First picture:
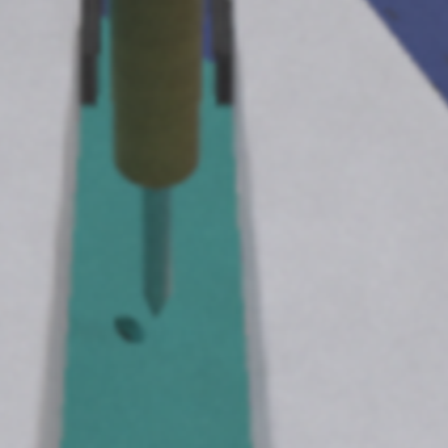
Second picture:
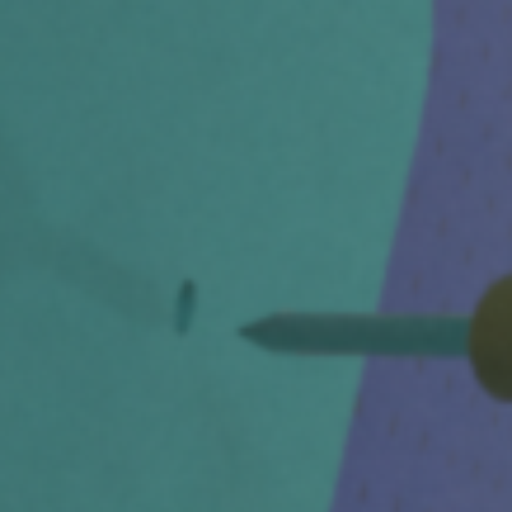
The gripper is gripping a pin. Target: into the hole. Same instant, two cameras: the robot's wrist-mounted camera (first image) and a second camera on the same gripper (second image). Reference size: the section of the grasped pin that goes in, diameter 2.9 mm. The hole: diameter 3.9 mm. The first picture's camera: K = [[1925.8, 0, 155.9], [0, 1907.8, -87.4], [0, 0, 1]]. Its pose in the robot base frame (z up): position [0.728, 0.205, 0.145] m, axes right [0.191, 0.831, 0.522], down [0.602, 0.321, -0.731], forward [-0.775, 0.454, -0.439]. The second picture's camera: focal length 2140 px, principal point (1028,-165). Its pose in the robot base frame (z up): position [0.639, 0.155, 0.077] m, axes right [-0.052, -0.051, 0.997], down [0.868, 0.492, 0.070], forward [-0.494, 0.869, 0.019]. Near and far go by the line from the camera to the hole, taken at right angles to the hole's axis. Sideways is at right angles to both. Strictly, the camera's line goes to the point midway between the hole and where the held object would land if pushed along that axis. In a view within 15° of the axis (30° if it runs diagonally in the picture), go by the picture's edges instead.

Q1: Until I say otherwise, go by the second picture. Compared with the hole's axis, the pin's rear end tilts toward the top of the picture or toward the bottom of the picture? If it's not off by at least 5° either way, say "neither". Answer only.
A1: neither
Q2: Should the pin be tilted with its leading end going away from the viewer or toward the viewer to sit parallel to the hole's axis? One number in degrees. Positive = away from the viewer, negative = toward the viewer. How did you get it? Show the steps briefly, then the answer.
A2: If it were straight, the pin would be seen about 72° from end-on
It's seen about 38° from end-on
Its rear end leans 72 - 38 = 34° toward the viewer, so its leading end points away from the viewer
Answer: -34
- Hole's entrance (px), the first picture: (129,329)
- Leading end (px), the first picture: (156,316)
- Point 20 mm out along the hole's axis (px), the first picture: (230,206)
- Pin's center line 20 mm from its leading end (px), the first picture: (156,203)
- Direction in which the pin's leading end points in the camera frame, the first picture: [0.00, 0.71, 0.71]
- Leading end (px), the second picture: (238,331)
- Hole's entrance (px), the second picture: (185,307)
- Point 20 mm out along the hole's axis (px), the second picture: (459,325)
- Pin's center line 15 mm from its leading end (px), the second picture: (380,334)
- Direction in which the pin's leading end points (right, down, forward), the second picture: [-0.85, 0.11, 0.52]
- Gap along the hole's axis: 4.1 mm
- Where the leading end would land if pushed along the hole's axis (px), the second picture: (182,328)
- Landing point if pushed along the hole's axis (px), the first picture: (136,340)
